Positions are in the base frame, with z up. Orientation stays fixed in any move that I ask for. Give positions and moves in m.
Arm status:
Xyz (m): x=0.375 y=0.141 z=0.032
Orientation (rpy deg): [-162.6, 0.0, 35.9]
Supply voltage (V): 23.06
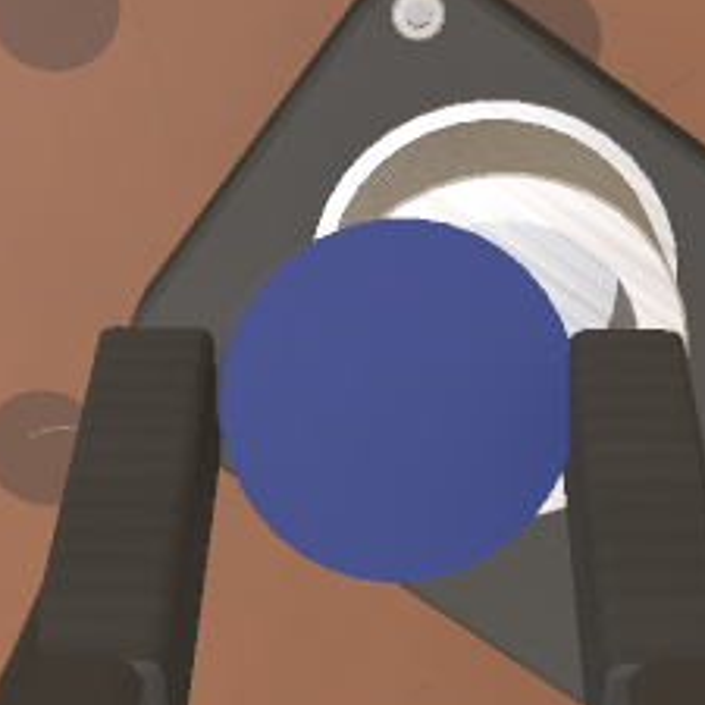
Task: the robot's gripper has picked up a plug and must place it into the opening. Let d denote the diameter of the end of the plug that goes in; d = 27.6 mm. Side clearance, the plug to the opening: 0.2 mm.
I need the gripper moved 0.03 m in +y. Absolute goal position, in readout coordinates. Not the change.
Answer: x=0.375 y=0.171 z=0.032
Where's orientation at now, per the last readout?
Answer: [-162.6, 0.0, 35.9]
